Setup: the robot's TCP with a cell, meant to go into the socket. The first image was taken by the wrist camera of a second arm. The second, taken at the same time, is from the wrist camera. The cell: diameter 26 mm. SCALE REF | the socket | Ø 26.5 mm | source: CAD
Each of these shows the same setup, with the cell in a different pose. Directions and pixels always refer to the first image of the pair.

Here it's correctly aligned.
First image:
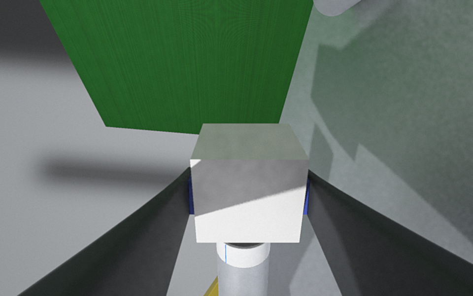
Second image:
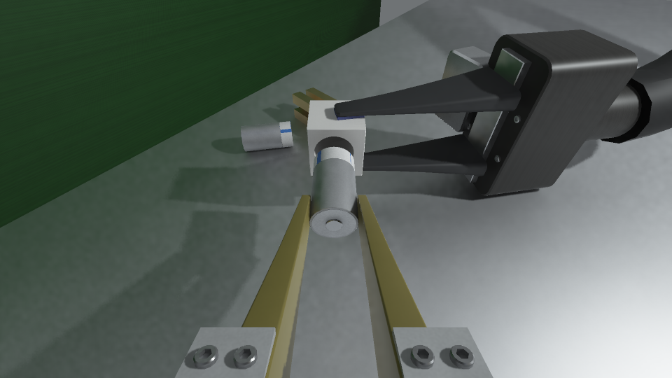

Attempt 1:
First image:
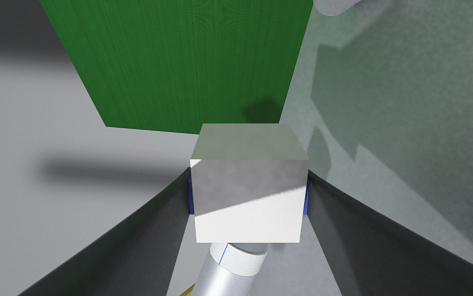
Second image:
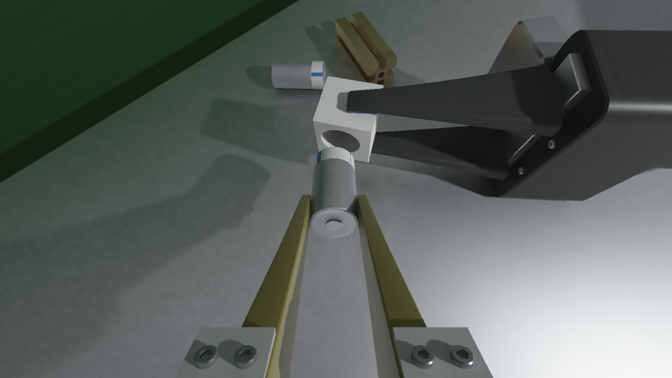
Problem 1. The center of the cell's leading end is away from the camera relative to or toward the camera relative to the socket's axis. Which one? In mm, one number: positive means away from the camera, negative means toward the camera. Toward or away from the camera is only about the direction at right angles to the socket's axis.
0.2
